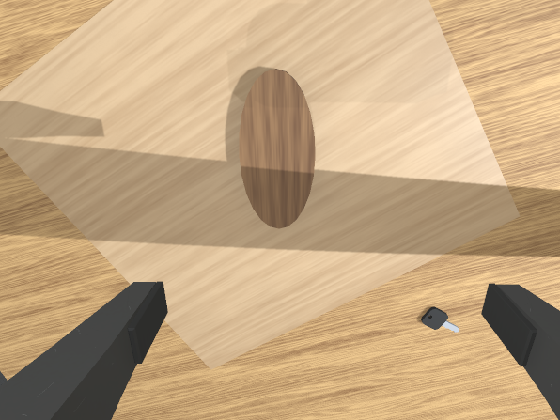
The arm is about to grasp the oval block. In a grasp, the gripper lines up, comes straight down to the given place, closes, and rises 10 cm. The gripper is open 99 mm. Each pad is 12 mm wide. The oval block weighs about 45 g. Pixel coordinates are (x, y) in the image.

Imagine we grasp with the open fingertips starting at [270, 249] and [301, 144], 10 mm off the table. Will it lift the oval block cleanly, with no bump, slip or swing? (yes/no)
no
